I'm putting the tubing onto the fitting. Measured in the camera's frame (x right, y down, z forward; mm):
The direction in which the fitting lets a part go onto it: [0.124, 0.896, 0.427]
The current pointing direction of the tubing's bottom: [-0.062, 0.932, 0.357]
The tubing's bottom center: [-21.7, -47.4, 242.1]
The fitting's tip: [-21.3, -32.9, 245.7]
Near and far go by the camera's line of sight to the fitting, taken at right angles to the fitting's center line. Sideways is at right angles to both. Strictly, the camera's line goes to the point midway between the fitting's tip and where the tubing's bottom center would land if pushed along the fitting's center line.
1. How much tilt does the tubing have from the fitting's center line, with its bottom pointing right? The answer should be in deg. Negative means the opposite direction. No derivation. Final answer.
-11
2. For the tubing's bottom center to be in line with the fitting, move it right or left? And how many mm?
1.7 mm left
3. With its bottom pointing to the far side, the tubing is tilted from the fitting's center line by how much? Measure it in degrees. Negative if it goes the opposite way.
-3
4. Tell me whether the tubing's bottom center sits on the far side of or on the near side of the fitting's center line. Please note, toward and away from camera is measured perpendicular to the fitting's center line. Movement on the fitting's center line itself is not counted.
Far side
